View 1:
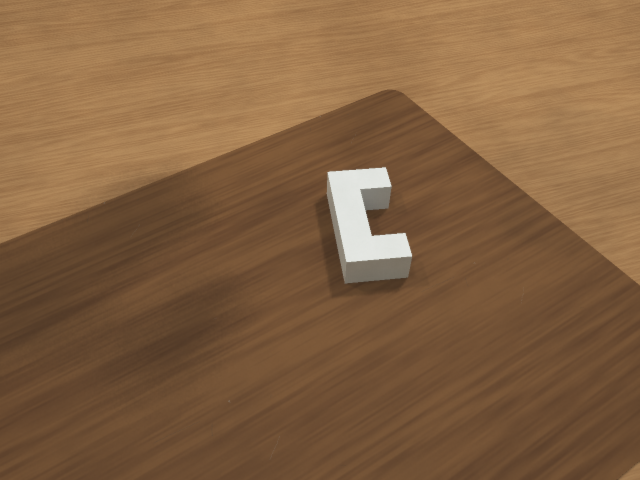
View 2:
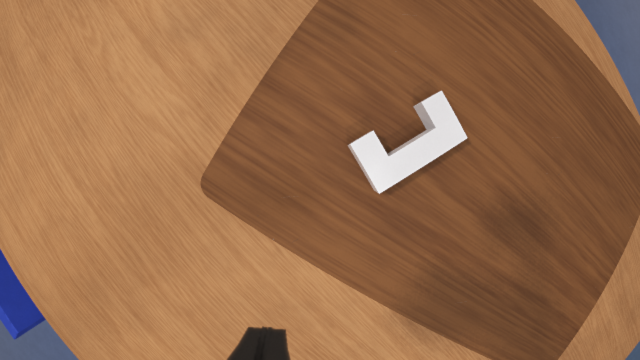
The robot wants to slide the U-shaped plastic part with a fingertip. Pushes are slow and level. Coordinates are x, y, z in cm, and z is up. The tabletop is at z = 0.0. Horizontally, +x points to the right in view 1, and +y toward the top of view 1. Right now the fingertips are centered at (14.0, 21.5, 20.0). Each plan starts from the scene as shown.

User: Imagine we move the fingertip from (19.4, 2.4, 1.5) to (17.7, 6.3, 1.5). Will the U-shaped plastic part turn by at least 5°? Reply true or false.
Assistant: false

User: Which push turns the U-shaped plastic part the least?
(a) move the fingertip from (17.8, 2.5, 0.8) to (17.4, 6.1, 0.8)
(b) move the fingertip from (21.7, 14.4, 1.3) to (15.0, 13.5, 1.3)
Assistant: (a)

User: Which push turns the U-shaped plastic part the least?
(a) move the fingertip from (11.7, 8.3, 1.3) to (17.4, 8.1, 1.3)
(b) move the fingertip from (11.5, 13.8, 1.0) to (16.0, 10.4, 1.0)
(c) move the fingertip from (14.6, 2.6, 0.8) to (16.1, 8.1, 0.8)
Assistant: (c)

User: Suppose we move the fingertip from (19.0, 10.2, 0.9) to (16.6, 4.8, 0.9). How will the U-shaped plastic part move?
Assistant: It slides, and turns clockwise by about 30° (seen from above).

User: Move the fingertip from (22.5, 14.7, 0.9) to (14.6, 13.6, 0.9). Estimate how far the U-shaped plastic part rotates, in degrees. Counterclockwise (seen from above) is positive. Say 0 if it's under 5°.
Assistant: 40

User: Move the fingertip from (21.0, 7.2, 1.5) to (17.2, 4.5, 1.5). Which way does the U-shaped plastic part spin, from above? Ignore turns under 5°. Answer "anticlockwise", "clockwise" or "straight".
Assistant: clockwise

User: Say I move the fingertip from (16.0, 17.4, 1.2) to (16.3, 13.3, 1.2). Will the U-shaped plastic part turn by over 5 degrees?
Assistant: No

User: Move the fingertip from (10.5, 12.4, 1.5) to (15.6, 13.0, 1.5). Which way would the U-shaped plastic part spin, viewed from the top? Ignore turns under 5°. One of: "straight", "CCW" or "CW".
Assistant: CW

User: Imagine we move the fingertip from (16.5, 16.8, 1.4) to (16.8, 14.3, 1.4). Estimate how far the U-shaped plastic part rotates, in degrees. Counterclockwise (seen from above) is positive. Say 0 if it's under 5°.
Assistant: 0

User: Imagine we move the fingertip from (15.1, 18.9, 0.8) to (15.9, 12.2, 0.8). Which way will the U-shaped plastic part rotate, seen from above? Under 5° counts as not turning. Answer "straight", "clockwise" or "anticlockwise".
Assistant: straight
